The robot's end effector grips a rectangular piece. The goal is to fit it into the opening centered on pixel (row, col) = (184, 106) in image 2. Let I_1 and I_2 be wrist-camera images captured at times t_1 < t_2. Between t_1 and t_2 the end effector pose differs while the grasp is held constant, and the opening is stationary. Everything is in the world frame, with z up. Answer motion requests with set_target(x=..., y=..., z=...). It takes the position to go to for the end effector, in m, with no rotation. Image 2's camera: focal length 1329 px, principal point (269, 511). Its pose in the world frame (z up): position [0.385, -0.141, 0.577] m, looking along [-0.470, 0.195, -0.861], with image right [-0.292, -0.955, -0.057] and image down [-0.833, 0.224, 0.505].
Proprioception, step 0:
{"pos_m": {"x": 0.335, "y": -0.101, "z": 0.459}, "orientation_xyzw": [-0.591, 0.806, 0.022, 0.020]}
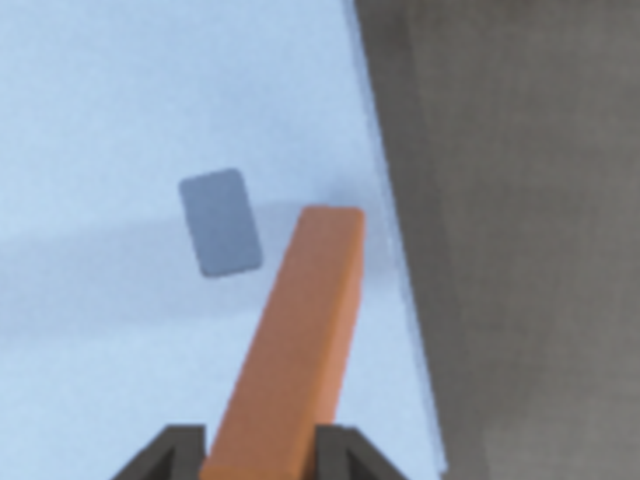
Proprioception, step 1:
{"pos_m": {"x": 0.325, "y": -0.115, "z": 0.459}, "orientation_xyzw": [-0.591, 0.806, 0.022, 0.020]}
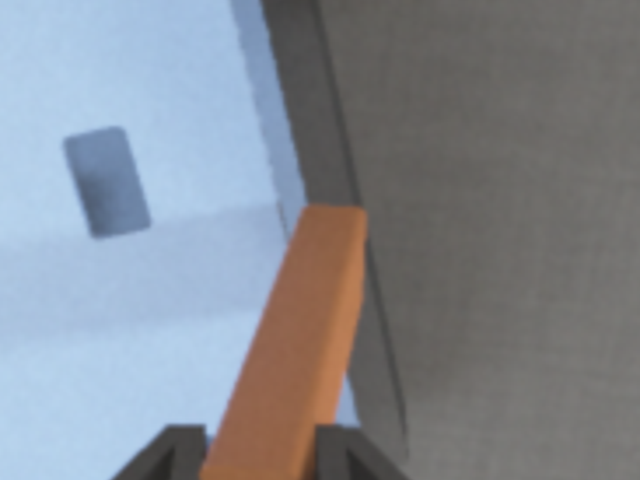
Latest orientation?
[-0.591, 0.806, 0.022, 0.020]
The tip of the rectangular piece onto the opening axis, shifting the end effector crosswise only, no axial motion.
set_target(x=0.343, y=-0.087, z=0.459)
